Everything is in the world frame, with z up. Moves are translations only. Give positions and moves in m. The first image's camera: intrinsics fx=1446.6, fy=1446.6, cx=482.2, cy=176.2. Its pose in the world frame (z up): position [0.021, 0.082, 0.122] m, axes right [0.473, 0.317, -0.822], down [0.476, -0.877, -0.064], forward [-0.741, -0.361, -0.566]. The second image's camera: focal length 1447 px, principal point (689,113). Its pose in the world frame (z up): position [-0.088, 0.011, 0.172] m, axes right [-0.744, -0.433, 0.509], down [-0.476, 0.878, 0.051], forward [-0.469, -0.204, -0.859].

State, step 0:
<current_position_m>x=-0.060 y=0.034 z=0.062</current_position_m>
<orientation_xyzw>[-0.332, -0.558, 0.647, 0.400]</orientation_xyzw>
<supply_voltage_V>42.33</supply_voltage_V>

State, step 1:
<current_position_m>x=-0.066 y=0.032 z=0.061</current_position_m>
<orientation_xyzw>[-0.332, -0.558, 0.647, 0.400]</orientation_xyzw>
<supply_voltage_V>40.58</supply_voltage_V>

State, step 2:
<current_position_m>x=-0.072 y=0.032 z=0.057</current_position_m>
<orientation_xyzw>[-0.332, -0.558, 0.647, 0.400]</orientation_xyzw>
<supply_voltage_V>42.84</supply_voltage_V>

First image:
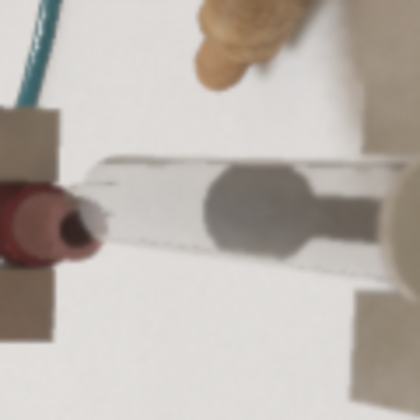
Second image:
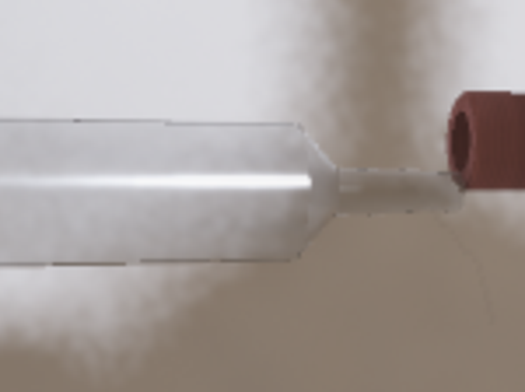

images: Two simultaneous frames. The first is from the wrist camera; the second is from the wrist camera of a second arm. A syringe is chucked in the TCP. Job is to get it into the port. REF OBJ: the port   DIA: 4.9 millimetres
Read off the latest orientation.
[-0.332, -0.558, 0.647, 0.400]
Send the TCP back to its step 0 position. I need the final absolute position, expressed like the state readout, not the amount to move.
x=-0.060 y=0.034 z=0.062
